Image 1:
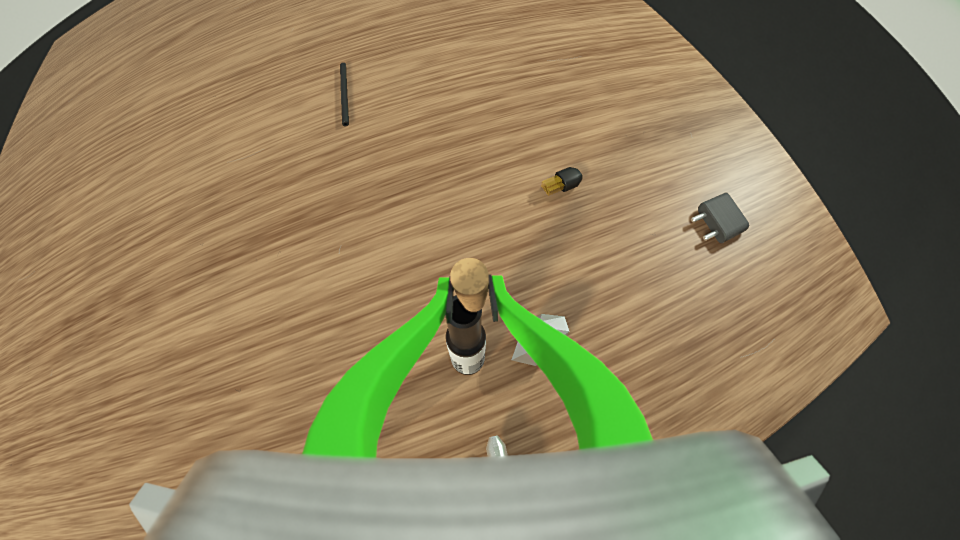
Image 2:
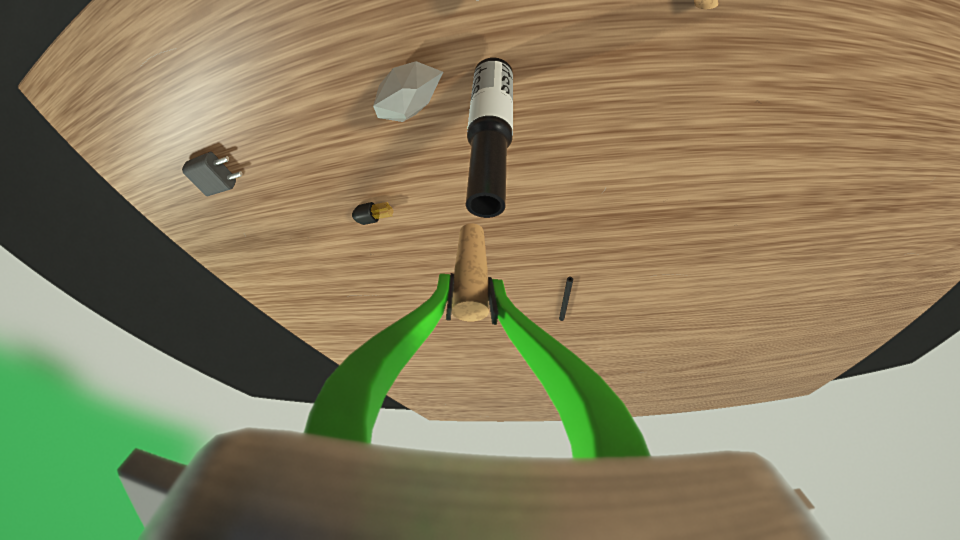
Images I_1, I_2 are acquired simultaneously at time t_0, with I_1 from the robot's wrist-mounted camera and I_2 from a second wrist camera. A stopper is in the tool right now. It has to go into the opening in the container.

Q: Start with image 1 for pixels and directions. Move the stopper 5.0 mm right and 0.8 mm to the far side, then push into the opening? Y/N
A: No. That move goes the wrong way. Tilt the stopper's back end 2° right and 8° to the far side, pivoting on its tip. Move the stopper 5.0 mm left and 0.8 mm to the far side. Then slide it straight in.

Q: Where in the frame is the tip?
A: (473, 300)

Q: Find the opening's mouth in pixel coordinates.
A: (463, 310)

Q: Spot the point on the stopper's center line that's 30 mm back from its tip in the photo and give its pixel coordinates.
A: (470, 282)

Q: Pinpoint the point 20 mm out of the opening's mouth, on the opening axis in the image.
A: (461, 295)

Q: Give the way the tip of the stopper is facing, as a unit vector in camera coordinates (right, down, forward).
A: [0.03, 0.29, 0.96]

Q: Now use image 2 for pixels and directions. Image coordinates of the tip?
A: (471, 231)

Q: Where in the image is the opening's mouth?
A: (485, 205)

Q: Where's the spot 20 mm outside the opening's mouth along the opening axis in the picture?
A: (483, 243)

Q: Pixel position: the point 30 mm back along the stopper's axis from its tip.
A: (470, 291)

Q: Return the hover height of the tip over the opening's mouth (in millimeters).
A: 15.2 mm

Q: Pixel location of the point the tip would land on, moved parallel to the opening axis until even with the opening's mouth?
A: (474, 203)

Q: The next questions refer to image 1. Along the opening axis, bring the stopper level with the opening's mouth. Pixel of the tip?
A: (474, 311)

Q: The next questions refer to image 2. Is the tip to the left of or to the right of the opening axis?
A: Left

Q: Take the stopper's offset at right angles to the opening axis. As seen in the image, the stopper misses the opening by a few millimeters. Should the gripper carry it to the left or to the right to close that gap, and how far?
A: To the right, 5.0 mm
